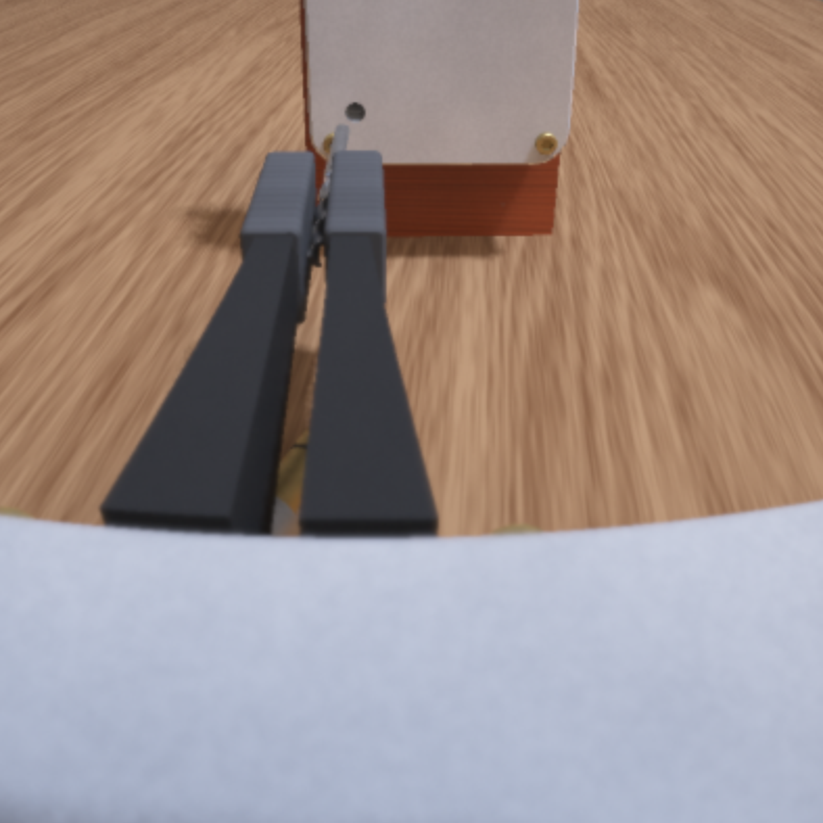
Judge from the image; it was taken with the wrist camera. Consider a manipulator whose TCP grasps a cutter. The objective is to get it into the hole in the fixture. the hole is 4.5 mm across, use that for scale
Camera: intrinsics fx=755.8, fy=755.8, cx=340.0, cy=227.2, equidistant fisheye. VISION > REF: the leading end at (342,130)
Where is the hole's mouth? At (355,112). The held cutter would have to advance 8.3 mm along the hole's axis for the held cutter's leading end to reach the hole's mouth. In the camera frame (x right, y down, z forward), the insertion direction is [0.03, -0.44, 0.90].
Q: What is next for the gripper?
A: Tilt the cutter's rear end 3 degrees to the right and 3 degrees toward the viewer, pivoting on its leading end. Move the cutter 2.4 mm to the right and 1.4 mm toward the viewer. Then slide it straight in.
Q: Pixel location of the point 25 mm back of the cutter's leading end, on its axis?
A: (330,181)
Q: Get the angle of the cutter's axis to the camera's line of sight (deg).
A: 22 degrees
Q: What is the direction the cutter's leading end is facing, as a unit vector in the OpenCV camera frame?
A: [0.09, -0.48, 0.87]
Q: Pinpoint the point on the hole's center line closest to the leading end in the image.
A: (354,124)
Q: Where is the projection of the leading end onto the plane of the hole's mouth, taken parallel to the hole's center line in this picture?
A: (343,117)
